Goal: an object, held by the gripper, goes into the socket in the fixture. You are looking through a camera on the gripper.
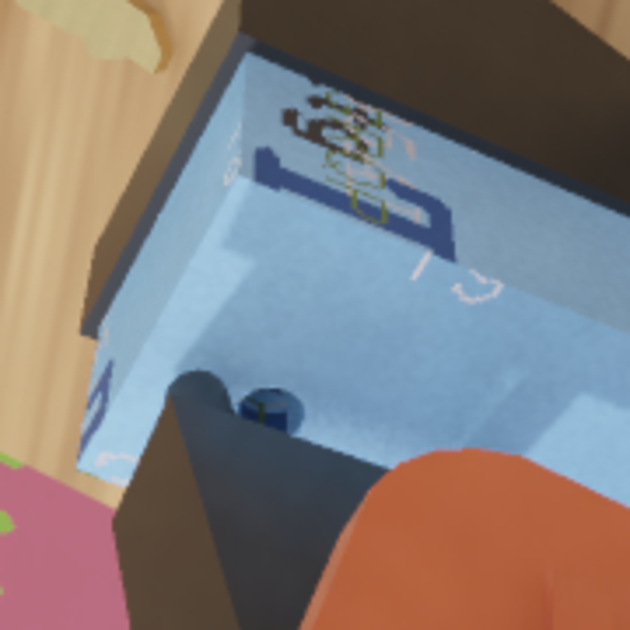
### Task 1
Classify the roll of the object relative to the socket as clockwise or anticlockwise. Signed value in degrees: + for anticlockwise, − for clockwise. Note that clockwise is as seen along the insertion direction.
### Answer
0

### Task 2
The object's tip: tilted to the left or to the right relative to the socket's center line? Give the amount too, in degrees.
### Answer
left, 11 degrees

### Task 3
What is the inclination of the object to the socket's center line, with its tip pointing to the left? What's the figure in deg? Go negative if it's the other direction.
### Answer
11

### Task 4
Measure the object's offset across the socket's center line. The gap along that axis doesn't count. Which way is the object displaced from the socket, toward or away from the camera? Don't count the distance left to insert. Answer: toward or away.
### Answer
toward

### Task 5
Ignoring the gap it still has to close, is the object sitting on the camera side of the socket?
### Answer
Yes

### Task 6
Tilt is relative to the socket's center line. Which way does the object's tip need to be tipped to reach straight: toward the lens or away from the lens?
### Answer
Toward the lens, by 18°.

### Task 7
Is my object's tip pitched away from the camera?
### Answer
Yes.
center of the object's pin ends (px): (333, 444)
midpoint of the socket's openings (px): (402, 463)
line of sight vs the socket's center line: 40 degrees
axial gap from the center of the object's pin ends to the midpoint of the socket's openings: 1 mm
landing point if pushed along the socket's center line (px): (333, 436)
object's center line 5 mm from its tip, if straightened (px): (333, 492)
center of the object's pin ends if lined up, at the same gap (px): (403, 471)
